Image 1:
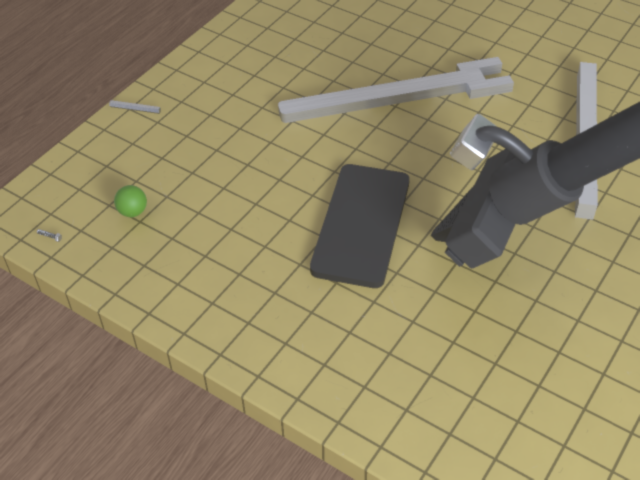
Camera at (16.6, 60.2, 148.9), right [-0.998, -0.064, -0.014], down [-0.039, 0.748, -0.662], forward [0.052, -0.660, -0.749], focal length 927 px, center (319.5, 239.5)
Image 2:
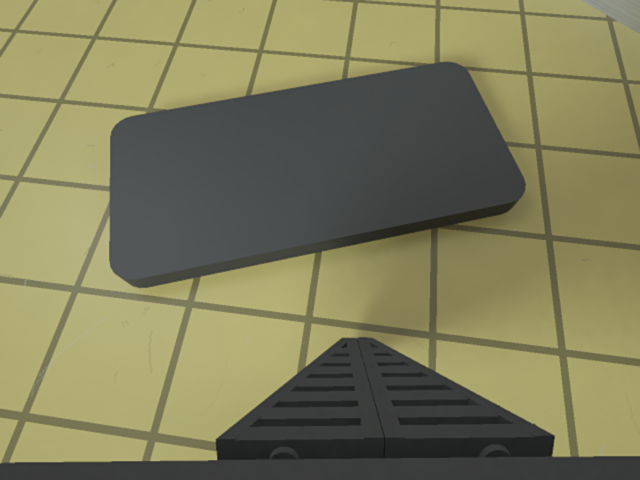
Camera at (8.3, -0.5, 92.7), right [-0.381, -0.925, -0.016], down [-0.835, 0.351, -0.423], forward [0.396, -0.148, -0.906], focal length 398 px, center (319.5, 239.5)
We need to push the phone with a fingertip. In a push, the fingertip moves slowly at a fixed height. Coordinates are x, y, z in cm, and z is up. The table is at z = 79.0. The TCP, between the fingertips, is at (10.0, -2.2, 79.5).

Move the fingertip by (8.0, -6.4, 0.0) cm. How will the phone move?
It slides, and turns counterclockwise by about 35° (seen from above).

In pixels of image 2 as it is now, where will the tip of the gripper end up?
(415, 113)

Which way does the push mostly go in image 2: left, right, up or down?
up
